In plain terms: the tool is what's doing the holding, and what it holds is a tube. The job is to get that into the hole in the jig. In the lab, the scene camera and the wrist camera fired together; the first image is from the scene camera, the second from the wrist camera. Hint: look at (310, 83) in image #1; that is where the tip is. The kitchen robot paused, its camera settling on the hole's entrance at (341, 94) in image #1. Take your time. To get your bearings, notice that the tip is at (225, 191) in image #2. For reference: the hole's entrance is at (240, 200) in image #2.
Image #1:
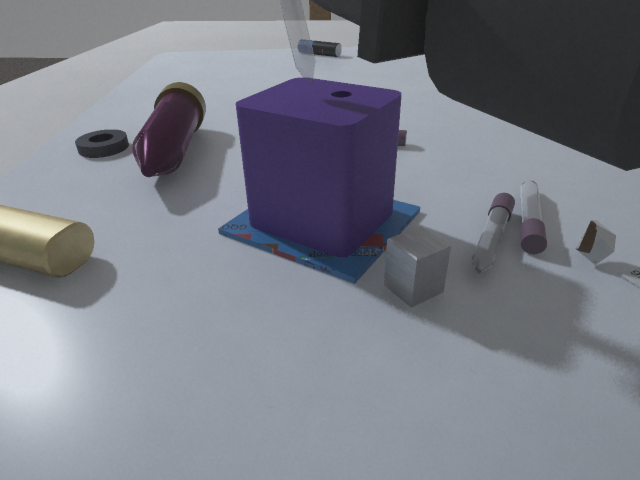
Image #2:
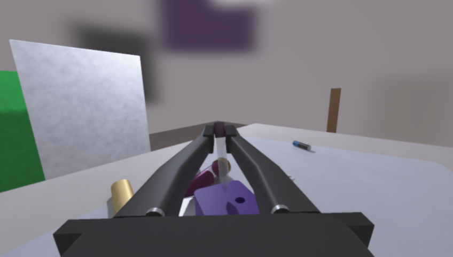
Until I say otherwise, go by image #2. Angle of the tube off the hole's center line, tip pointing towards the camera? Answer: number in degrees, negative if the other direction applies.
17
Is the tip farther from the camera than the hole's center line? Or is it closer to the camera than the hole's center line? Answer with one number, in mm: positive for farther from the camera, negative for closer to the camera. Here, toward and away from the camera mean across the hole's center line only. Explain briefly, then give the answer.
Image #2: tip at (225, 191), hole at (240, 200)
Image #1: tip at (310, 83), hole at (341, 94)
Let g be the gap along the axis, d the offset away from image #2's camera, and s the offset to the right in image #2
s ≈ -12.5 mm
In image #2 it looks 6.7 mm out along the axis: 0.82 g + 0.57 d + 0.03 s = 6.7
In image #1 it looks -12.8 mm across the axis (right is positive): -0.56 d + 0.83 s = -12.8
Solving: g = 5.6 mm, d = 4.3 mm
Answer: 4.3
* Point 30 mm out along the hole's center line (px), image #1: (342, 14)
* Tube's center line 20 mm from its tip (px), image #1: (297, 31)
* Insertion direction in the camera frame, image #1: [0.03, 0.83, 0.56]
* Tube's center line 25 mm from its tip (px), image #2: (222, 162)
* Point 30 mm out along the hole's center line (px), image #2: (239, 167)
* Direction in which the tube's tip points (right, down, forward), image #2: [0.10, 0.99, -0.08]
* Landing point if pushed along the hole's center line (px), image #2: (225, 197)
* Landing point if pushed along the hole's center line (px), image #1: (310, 96)
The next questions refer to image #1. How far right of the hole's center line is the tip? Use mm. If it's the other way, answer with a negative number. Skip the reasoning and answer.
-12.9
